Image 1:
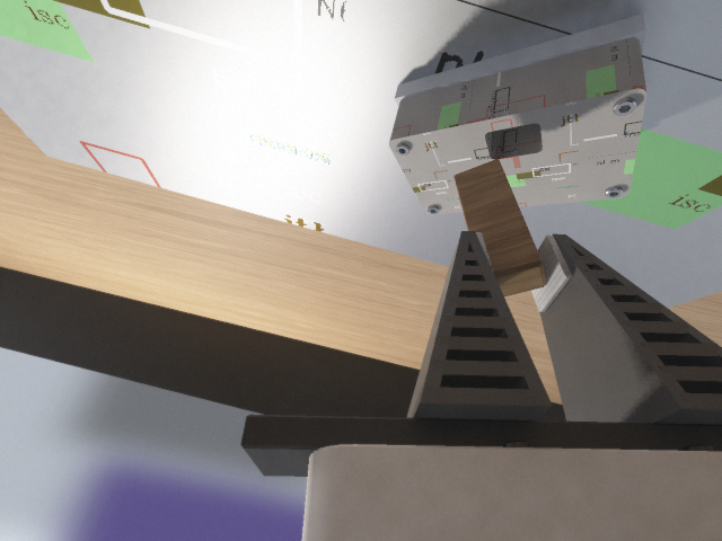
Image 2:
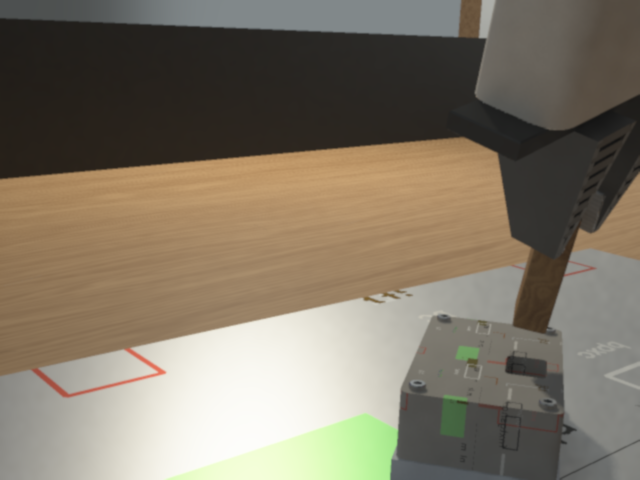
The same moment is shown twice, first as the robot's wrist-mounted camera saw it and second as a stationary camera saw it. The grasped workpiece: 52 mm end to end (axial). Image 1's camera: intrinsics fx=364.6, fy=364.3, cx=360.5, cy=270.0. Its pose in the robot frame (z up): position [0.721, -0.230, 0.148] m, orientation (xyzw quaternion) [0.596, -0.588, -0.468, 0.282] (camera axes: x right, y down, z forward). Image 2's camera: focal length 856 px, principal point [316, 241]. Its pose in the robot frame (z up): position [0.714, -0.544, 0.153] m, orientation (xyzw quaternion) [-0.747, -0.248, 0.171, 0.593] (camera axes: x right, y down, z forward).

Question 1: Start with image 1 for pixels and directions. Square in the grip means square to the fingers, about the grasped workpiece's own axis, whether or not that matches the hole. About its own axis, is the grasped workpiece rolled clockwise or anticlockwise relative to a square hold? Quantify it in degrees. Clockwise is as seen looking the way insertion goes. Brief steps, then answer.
Across its tip, its midline runs from [459, 185] to [498, 170]
Square in the fingers, that would run from [459, 177] to [497, 178]
So it's rolled about 29° anticlockwise
So: 29 degrees anticlockwise

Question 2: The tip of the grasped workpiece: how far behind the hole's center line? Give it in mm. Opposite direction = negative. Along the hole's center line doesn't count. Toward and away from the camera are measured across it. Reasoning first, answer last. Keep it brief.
Image 1: tip at [478, 178], hole at [513, 142]
Image 2: tip at [529, 319], hole at [526, 366]
Let g be the gap along the axis, d the offset away from image 1's camera, and s the offset to the right in image 1
s ≈ -11.4 mm
In image 1 it looks 12.4 mm out along the axis: 0.7 g + 0.71 d + 0.04 s = 12.4
In image 2 it looks -0.6 mm across the axis (right is positive): -0.98 d - 0.22 s = -0.6
Solving: g = 15.1 mm, d = 3.2 mm
So: 3.2

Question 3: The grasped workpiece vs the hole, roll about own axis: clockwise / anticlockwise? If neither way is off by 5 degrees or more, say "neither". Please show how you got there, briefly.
Across its tip, its midline runs from [459, 185] to [498, 170]
Matched to the hole, that would run from [459, 184] to [498, 170]
So it's rolled about 1° anticlockwise
So: neither

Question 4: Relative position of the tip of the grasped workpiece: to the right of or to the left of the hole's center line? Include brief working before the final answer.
Tip at [478, 178], hole at [513, 142]
Gap along the axis ≈ 15.0 mm
Pushed straight in, it lands at [482, 148]
Its miss has a component of 30.6 px to the left
Scale that way ≈ 2.69 px/mm
Offset = 30.6 / 2.69 = 11.4 mm
So: left

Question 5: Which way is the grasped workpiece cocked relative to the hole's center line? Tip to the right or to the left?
left

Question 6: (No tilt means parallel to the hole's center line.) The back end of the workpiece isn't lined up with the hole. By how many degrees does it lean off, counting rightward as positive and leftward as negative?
+16°

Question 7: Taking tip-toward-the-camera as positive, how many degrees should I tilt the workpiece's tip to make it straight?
13 degrees

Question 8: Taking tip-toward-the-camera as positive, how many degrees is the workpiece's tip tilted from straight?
-13 degrees
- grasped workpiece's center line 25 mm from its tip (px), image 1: [493, 221]
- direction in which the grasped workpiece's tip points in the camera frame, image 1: [0.01, -0.76, 0.65]
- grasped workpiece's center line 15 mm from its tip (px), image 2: [539, 287]
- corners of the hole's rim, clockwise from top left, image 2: [507, 355], [547, 360], [546, 379], [504, 373]
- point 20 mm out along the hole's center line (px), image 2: [531, 316]
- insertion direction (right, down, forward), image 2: [-0.04, 0.97, 0.24]
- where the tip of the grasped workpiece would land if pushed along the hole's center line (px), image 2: [525, 355]

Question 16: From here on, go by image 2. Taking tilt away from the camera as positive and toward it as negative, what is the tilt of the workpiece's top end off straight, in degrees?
-18°

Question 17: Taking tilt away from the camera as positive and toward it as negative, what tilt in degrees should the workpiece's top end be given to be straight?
+18°
